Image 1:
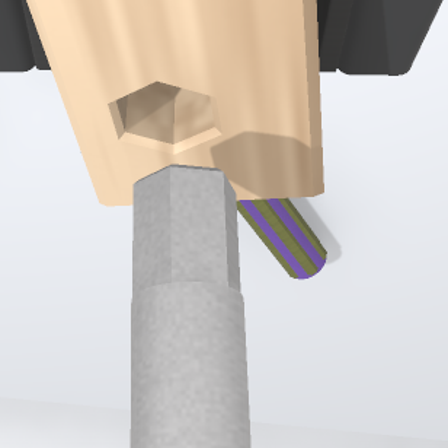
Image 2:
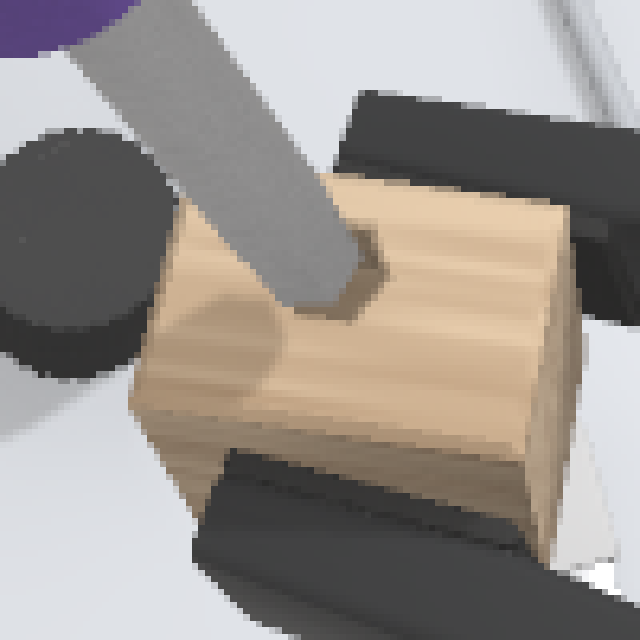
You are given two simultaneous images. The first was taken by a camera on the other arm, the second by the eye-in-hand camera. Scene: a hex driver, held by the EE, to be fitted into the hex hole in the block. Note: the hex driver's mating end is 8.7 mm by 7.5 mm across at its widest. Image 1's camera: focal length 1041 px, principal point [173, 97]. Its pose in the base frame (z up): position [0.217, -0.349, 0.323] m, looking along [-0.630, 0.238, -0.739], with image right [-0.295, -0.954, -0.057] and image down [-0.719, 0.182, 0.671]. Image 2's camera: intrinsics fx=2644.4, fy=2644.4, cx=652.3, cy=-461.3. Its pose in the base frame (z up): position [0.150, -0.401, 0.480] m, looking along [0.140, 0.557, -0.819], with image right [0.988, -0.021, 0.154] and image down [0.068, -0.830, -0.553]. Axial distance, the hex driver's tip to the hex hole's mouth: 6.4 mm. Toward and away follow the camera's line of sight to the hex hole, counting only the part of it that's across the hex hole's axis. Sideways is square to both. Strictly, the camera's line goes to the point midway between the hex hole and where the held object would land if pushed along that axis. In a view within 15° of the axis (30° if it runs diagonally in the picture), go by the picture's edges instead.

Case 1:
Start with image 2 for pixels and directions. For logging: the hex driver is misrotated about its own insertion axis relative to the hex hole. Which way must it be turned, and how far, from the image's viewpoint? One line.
clockwise 9 degrees

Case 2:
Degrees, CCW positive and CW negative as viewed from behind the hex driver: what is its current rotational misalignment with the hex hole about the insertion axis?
9°

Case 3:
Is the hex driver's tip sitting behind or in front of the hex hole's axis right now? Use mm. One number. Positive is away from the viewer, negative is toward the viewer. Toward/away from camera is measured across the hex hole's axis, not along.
-1.4

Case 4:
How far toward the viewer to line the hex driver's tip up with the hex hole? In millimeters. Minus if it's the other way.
-1.4

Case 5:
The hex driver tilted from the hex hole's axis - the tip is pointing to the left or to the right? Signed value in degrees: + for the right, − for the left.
+8

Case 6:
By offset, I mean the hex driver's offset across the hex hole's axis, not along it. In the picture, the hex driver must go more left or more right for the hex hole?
More right

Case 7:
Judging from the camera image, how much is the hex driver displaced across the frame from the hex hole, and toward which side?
1.2 mm toward the left
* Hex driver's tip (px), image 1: [184, 183]
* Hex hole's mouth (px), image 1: [165, 119]
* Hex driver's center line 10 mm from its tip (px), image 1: [187, 300]
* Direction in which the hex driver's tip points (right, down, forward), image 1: [-0.01, -0.87, 0.49]
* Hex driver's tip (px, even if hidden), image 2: [313, 261]
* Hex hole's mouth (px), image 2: [331, 269]
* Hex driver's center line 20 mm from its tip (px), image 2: [242, 170]
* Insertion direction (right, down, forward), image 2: [0.02, 0.58, 0.81]
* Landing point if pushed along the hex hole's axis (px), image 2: [323, 288]
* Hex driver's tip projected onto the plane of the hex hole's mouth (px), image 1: [186, 120]

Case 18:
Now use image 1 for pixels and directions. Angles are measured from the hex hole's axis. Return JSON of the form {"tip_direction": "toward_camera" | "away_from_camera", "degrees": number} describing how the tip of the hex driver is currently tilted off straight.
{"tip_direction": "toward_camera", "degrees": 8}

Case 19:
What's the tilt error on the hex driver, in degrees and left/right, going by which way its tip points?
3° left
